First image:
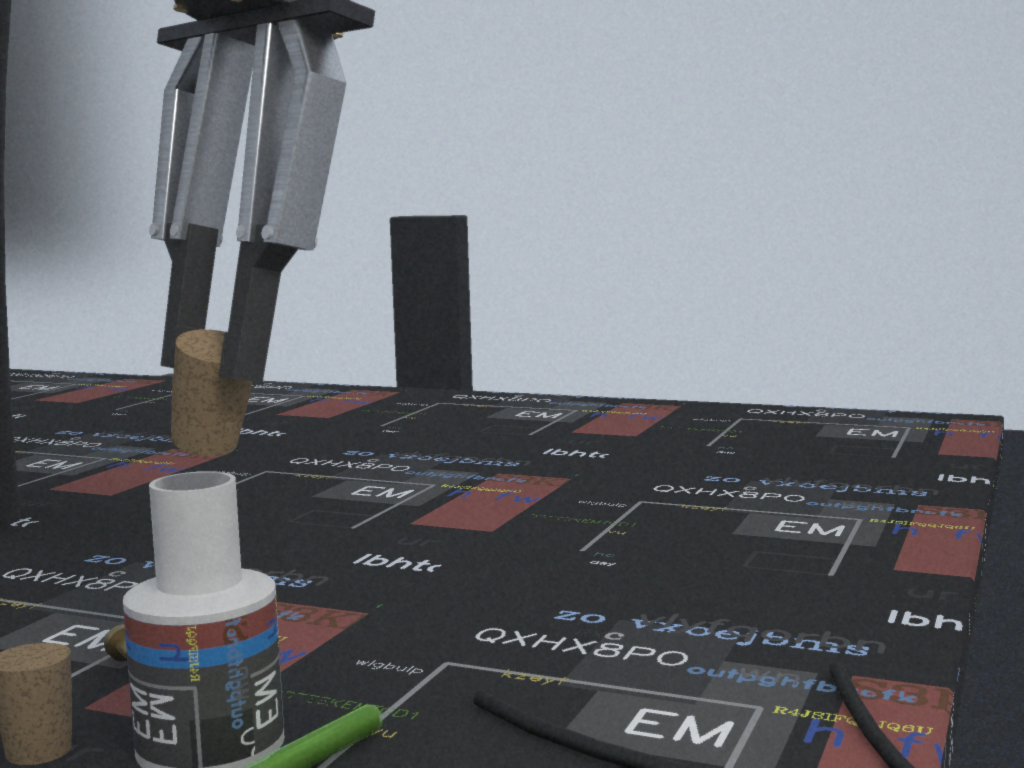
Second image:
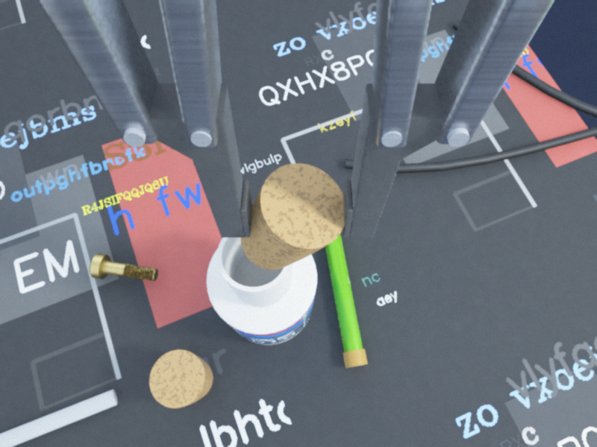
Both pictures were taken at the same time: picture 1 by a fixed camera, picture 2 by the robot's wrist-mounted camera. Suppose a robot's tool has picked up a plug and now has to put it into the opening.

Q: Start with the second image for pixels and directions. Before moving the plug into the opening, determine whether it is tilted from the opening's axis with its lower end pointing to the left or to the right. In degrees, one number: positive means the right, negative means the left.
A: -19
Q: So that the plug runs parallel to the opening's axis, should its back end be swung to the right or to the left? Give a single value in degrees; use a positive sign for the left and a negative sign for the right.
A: 19
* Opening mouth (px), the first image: (192, 481)
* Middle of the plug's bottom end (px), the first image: (204, 440)
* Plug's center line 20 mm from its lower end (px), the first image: (211, 389)
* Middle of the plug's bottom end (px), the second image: (270, 240)
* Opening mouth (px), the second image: (254, 254)
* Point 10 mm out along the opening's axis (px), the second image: (251, 248)
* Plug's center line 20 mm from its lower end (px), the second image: (287, 222)
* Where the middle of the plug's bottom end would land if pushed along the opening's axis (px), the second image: (272, 251)
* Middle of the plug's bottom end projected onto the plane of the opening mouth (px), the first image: (207, 483)
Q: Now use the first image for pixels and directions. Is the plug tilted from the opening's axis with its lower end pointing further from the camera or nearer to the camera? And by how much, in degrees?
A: Further, 17°
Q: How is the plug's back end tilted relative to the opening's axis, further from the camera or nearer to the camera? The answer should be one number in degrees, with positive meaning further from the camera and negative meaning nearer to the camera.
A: -17
